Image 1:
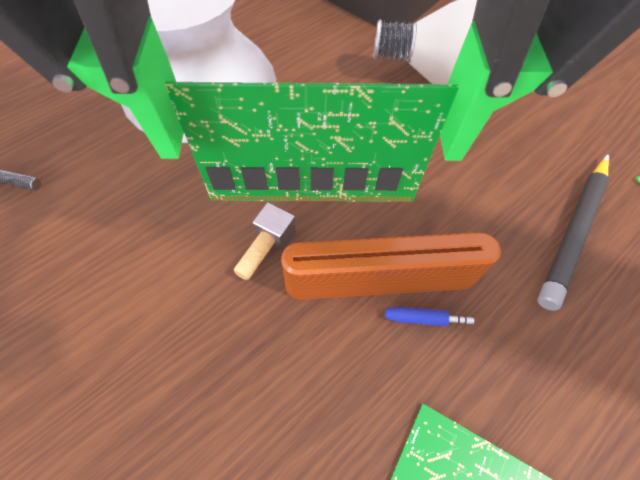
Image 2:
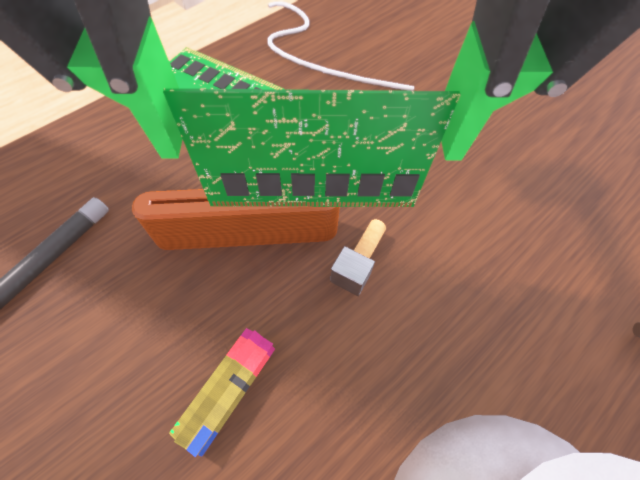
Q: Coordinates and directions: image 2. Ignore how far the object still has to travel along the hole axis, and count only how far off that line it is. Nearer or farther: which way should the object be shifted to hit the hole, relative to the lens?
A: Farther

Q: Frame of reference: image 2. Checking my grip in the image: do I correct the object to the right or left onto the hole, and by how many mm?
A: Left, 33.5 mm

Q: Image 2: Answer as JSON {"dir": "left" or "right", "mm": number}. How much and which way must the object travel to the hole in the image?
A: {"dir": "left", "mm": 33.5}

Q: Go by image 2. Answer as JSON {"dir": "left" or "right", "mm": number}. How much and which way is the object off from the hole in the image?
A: {"dir": "right", "mm": 33.5}

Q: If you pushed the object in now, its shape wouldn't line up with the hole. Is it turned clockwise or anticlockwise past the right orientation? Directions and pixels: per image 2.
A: It's turned clockwise past it.

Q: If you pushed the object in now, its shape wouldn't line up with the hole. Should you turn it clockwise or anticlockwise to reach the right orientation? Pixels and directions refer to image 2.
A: Turn it anticlockwise.
